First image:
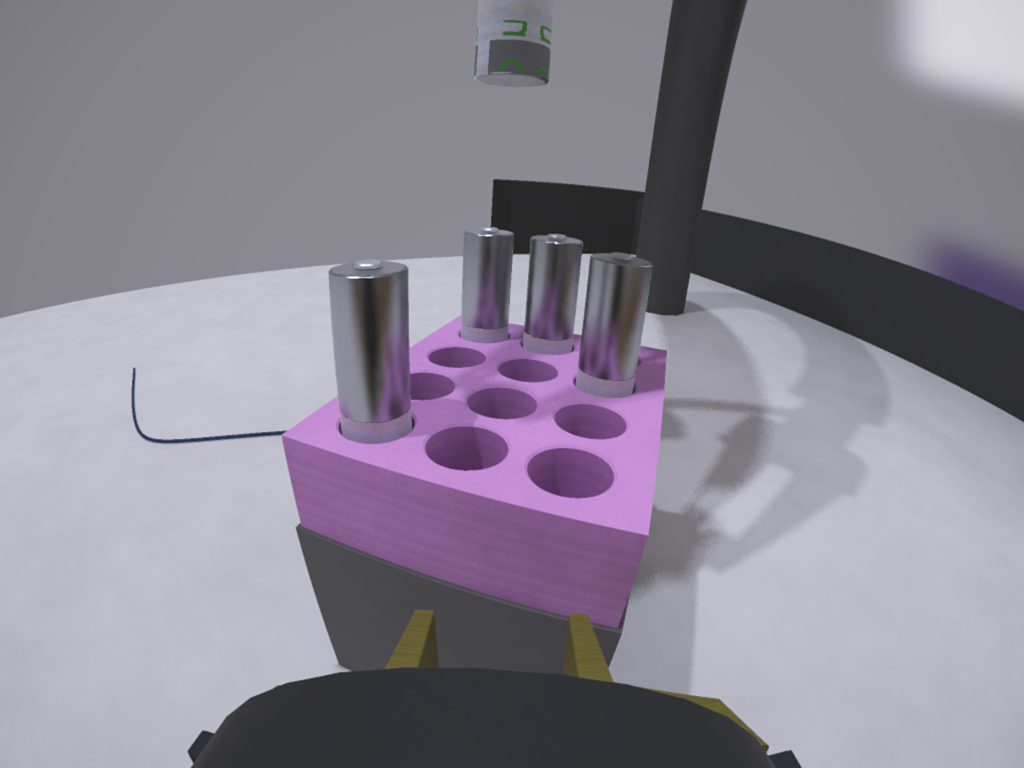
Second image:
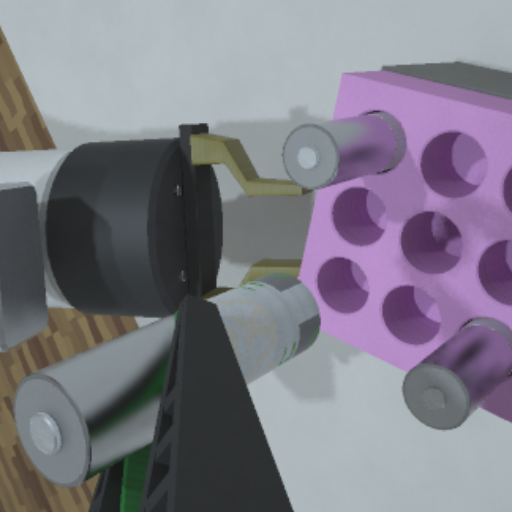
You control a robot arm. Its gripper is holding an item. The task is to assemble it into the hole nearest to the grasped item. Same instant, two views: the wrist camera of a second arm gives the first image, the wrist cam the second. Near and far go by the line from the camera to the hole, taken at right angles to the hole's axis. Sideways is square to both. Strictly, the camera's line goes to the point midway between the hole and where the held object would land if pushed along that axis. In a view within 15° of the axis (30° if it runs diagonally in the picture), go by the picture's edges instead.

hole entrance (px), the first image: (502, 400)
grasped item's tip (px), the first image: (511, 81)
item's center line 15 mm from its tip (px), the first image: (514, 26)
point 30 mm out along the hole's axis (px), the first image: (508, 296)
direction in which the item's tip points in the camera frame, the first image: [-0.06, 0.90, 0.42]
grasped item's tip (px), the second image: (284, 312)
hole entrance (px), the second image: (430, 243)
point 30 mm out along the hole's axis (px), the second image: (386, 266)
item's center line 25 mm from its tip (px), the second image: (213, 348)
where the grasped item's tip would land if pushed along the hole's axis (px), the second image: (438, 235)
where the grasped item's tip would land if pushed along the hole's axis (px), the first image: (493, 395)
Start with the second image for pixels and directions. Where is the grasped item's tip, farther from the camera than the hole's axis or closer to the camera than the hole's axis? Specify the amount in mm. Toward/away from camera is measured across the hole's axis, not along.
3.8 mm closer
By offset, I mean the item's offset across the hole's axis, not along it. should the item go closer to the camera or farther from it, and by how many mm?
farther from the camera, 3.8 mm
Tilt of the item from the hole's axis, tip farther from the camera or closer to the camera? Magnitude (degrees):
0°
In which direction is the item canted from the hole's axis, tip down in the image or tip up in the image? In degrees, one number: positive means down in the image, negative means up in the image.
0
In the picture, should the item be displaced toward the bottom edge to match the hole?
Yes
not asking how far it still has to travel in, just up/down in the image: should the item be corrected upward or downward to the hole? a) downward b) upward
a
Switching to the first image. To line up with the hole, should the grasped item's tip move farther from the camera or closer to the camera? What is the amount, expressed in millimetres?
2.8 mm closer
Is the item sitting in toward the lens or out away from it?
out
